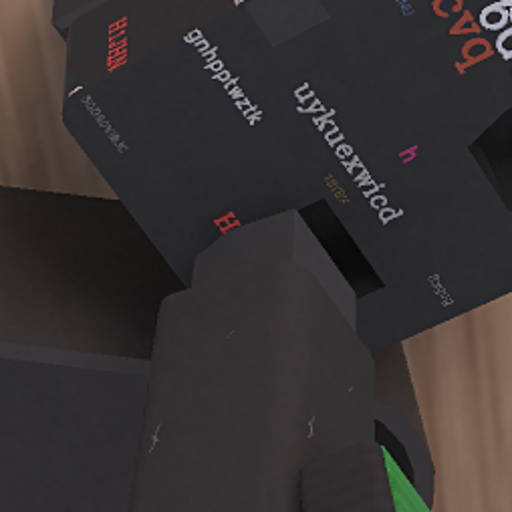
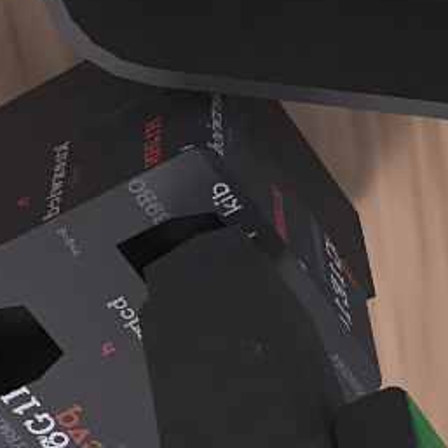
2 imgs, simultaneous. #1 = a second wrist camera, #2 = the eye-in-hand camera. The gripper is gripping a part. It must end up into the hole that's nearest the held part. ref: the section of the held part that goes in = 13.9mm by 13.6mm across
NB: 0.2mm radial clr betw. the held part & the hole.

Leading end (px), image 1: (270, 267)
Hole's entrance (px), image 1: (298, 268)
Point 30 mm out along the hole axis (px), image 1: (337, 487)
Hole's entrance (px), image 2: (188, 259)
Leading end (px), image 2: (214, 275)
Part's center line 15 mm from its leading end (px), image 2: (236, 352)
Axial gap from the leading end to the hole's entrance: 1.4 mm
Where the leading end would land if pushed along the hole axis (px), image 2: (214, 268)
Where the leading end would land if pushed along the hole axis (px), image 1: (269, 259)
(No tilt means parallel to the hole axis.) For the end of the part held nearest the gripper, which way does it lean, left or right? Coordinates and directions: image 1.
left
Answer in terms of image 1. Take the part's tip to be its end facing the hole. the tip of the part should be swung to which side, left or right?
left
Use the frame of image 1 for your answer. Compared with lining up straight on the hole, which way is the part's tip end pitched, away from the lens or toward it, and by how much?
Toward the lens, 4.7°
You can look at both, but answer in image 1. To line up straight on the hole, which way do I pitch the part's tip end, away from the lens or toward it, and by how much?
Away from the lens, 4.7°
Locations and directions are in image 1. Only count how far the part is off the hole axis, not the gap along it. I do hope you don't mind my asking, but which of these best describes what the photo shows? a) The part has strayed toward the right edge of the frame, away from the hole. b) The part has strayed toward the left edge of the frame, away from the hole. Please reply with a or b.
b
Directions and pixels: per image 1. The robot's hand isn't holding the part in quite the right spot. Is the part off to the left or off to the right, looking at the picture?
It's off to the left.
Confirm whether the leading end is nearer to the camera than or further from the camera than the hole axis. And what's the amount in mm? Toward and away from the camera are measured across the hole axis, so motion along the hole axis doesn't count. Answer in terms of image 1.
1.8 mm nearer
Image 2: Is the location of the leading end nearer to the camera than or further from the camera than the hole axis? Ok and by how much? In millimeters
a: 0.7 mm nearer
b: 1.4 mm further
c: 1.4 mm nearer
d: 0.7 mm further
b
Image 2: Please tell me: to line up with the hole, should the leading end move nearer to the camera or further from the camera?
Nearer
